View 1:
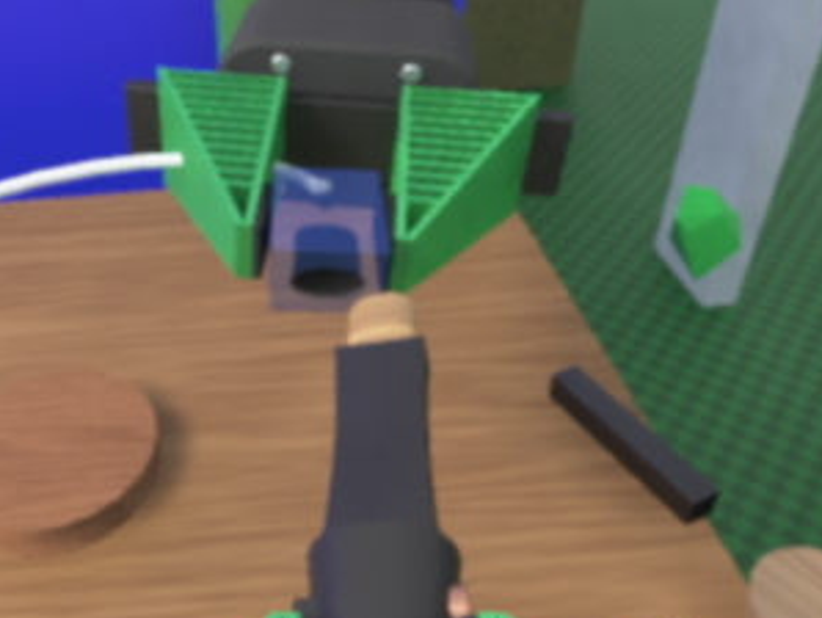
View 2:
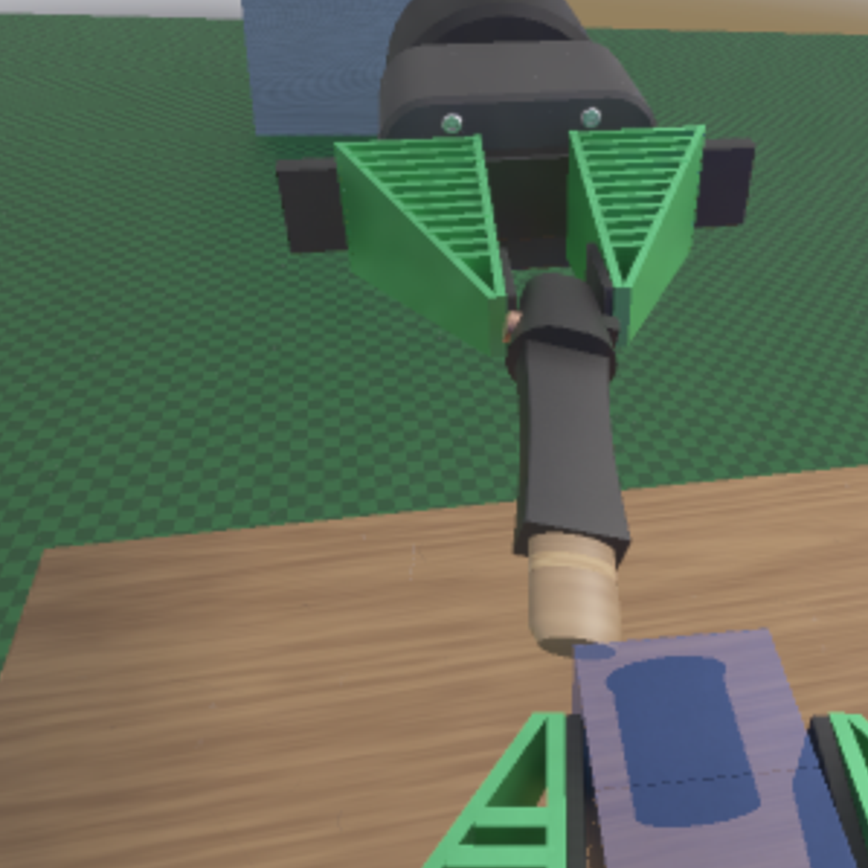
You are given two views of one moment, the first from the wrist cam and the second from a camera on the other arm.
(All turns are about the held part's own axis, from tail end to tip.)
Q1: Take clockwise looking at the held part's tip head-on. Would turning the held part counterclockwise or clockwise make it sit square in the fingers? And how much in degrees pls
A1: counterclockwise, 16°
